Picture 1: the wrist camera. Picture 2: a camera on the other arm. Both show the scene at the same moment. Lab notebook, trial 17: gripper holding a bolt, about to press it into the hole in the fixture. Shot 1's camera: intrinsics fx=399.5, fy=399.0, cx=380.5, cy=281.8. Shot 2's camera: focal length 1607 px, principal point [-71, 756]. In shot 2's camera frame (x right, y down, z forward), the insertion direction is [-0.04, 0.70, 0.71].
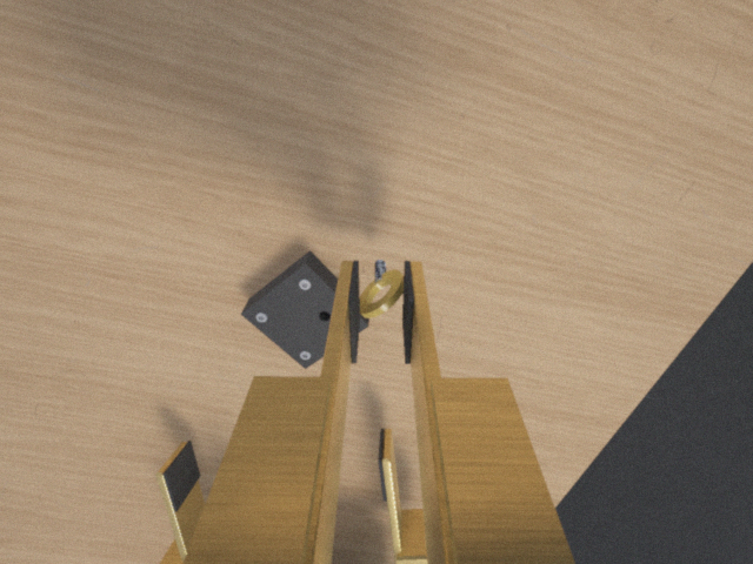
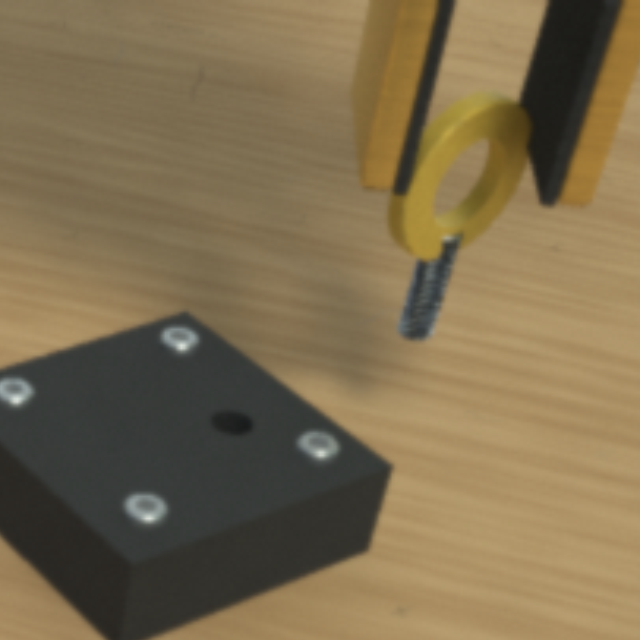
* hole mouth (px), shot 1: [324, 316]
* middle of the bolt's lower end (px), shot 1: [380, 264]
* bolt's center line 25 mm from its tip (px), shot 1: [381, 306]
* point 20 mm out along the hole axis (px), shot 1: [317, 351]
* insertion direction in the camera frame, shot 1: [-0.01, -0.49, 0.87]
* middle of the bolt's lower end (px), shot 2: [414, 332]
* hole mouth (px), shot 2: [232, 422]
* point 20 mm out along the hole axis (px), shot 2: [268, 242]
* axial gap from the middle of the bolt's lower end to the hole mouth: 0 mm
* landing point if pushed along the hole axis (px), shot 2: [413, 334]
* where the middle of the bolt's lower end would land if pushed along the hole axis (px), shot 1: [380, 263]

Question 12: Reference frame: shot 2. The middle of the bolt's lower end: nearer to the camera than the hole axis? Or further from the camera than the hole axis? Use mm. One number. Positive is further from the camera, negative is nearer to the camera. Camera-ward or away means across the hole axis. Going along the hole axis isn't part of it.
25

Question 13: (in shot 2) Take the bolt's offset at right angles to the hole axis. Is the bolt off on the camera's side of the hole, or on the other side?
the other side

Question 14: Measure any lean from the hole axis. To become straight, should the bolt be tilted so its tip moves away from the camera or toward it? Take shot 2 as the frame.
It should be tilted so its tip moves toward the camera.

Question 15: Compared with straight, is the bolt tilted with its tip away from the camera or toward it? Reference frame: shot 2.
It's tilted with its tip away from the camera.

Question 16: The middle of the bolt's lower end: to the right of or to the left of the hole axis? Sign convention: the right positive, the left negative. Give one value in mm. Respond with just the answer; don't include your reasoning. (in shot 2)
16

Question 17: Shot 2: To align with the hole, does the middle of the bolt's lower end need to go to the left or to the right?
left

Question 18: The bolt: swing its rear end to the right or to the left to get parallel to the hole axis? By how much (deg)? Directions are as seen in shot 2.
left, 1°
